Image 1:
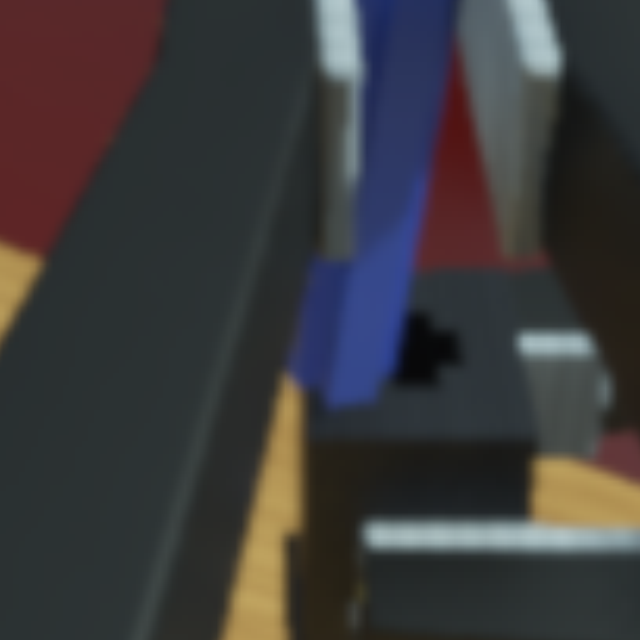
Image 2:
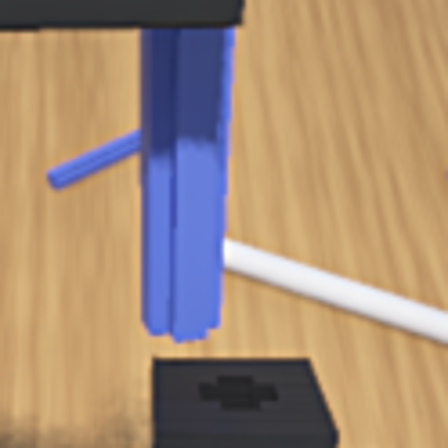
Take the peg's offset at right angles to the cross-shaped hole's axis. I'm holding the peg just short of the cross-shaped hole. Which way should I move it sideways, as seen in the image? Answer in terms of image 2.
Right.
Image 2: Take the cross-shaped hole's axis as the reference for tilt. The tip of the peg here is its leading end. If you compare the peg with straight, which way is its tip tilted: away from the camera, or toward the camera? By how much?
Away from the camera, 6 degrees
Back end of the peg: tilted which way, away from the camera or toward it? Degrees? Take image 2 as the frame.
Toward the camera, 6°
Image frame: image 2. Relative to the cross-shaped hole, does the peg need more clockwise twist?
Yes.
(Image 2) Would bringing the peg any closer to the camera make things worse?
No
